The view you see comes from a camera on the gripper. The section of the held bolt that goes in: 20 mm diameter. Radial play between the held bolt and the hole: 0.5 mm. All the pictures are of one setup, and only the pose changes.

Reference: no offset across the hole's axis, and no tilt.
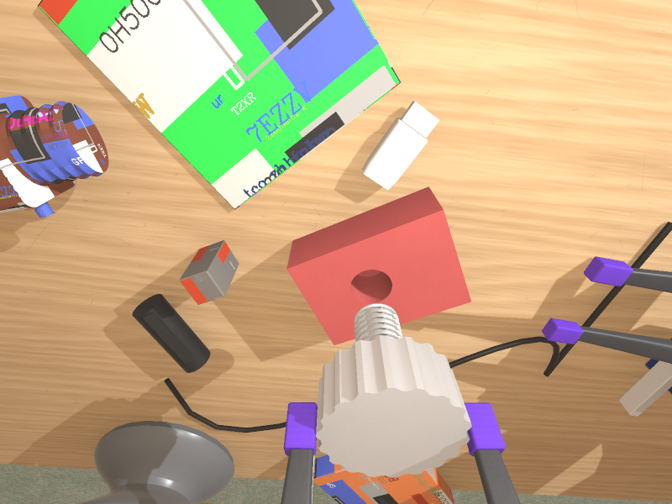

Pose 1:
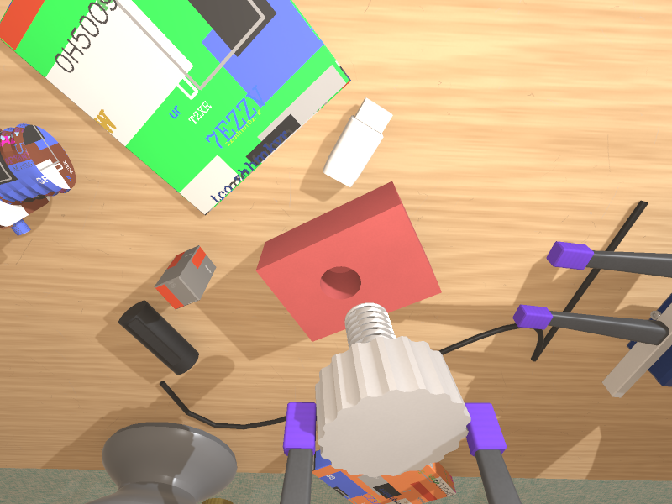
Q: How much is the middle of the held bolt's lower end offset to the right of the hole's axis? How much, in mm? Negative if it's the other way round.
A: 11.0

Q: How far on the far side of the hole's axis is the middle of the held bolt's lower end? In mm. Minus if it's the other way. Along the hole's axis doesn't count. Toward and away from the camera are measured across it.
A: -0.7

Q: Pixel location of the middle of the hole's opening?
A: (340, 283)

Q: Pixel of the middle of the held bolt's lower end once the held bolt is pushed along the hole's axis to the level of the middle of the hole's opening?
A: (362, 281)

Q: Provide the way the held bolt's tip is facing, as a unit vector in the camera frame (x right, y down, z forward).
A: [-0.09, -0.53, 0.84]

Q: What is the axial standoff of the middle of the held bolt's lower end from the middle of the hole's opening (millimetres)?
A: 27.6 mm

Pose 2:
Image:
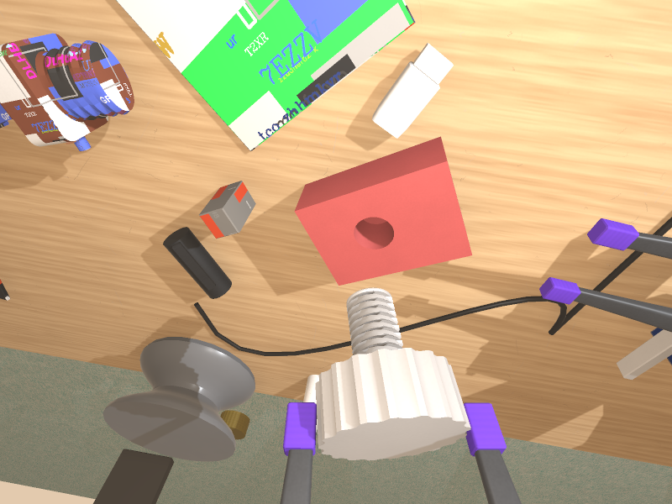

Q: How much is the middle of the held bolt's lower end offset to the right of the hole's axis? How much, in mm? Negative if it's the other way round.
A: 0.2

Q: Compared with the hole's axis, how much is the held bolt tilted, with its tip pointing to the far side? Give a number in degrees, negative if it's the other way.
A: -7.8

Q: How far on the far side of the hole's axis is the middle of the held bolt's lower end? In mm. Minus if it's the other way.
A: -0.4

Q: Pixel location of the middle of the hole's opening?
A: (373, 233)

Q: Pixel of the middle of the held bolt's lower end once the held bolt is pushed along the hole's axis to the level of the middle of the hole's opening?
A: (374, 233)

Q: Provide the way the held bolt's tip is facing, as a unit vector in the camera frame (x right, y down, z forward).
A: [-0.08, -0.74, 0.67]

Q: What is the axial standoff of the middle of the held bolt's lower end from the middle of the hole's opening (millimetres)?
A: 47.6 mm

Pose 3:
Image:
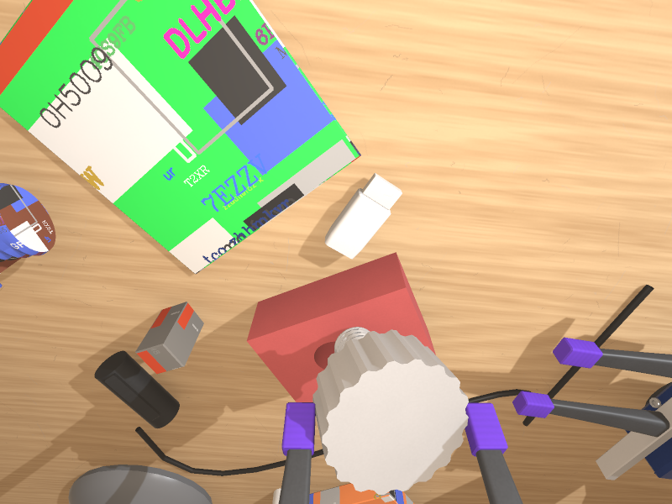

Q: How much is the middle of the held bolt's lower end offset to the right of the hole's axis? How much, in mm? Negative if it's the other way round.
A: 9.0

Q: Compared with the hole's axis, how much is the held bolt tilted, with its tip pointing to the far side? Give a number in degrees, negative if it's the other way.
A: 18.2

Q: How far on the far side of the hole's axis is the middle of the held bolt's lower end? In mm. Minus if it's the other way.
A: -11.7

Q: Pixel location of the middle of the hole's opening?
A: (335, 357)

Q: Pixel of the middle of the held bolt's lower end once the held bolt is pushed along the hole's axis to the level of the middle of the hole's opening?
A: (354, 339)

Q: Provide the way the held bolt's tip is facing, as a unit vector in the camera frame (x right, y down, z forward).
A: [-0.20, -0.23, 0.95]

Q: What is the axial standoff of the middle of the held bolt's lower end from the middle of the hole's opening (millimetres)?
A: 4.1 mm

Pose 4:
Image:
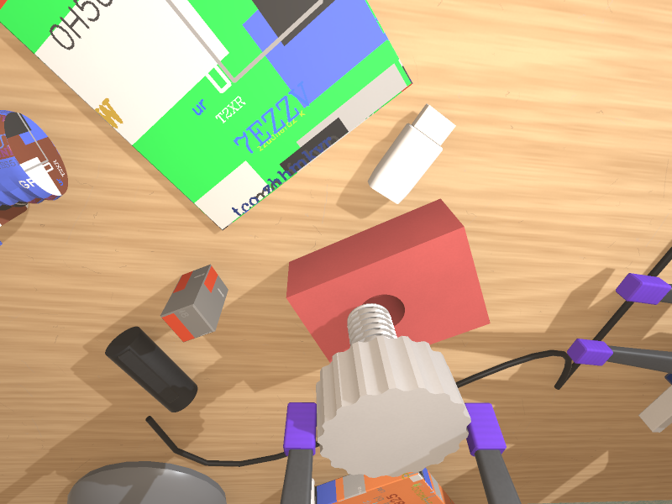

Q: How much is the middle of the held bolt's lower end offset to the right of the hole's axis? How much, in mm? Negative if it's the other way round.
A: -6.3

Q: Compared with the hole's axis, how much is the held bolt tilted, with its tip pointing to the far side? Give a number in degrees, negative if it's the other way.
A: 0.0

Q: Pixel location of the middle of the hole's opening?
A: (381, 313)

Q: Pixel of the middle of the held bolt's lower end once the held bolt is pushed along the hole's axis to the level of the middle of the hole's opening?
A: (367, 316)

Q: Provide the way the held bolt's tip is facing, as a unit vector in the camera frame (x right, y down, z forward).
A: [-0.07, -0.52, 0.85]

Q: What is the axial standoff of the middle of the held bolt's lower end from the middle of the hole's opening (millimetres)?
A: 2.2 mm

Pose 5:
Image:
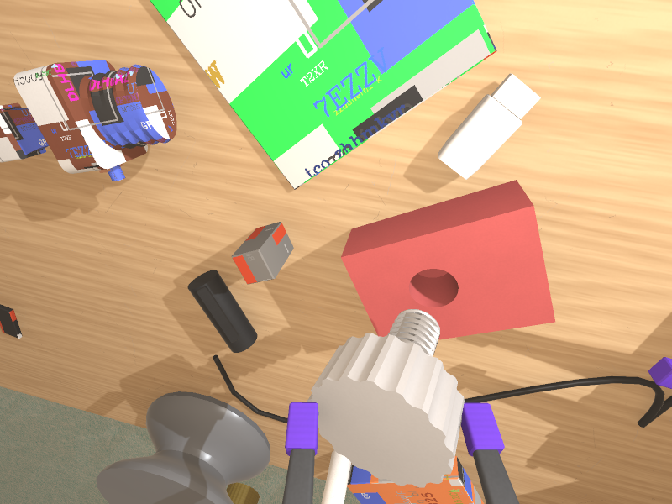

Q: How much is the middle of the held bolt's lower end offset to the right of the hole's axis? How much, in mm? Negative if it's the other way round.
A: -6.7

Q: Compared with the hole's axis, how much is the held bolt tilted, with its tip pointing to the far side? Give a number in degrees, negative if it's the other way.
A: 2.0

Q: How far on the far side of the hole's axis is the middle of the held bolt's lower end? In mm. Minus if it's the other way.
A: 11.4

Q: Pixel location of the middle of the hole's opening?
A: (433, 288)

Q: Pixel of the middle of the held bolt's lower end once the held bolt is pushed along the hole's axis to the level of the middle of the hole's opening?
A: (418, 308)

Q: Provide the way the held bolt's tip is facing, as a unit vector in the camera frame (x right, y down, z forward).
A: [0.43, -0.47, 0.77]

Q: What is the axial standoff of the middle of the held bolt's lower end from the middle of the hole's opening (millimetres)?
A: 12.0 mm
